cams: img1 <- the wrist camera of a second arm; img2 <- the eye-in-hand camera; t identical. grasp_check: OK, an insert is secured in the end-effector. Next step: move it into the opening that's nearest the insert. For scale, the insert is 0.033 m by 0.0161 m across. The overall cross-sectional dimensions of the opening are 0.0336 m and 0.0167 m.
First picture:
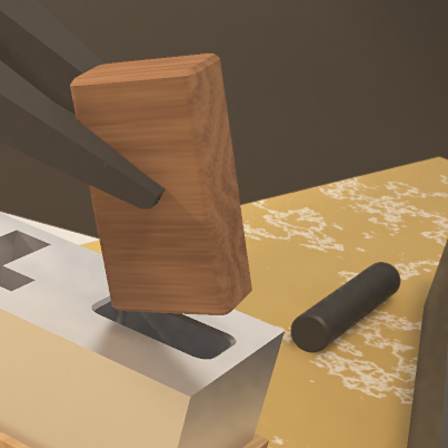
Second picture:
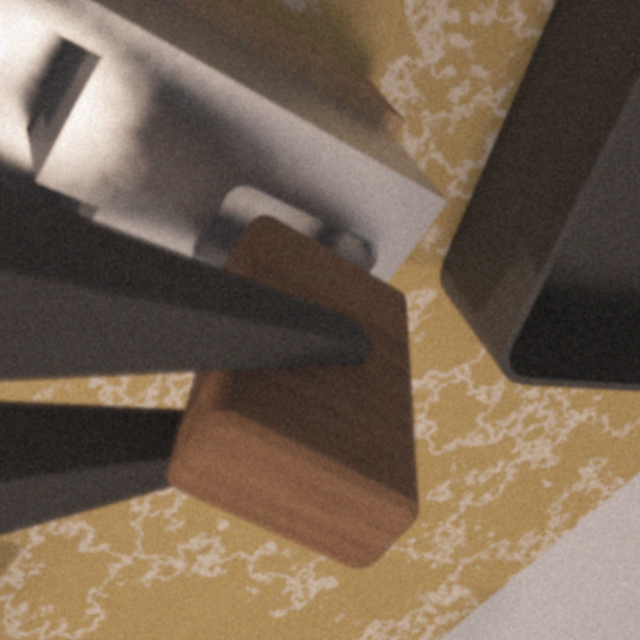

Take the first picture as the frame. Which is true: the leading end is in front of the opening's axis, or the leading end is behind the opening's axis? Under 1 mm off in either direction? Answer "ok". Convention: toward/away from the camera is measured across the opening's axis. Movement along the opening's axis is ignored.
In front
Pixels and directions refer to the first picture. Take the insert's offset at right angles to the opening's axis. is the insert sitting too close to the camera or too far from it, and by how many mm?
too close to the camera, 1.5 mm
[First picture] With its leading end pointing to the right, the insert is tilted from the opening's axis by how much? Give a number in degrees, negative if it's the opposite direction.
21.0
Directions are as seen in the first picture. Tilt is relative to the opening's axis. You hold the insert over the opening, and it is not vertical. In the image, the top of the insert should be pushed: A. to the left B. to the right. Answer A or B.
B
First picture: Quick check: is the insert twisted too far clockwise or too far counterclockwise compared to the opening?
counterclockwise
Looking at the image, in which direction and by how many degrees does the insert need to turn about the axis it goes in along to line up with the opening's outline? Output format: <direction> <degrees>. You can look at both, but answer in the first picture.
clockwise 2.5
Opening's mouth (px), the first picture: (163, 323)
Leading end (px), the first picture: (181, 301)
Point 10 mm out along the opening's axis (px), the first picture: (171, 288)
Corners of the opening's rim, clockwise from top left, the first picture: (90, 308), (124, 291), (237, 339), (205, 360)
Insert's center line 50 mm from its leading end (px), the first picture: (148, 104)
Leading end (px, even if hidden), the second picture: (316, 283)
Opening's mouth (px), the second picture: (289, 254)
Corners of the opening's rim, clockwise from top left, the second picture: (238, 183), (380, 251), (333, 315), (191, 257)
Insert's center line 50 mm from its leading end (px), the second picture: (299, 458)
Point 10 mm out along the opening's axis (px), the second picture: (305, 283)
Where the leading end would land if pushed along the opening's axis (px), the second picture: (304, 261)
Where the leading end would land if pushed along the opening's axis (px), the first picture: (174, 329)
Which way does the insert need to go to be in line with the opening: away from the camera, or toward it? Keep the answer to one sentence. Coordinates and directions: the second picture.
It needs to go toward the camera.
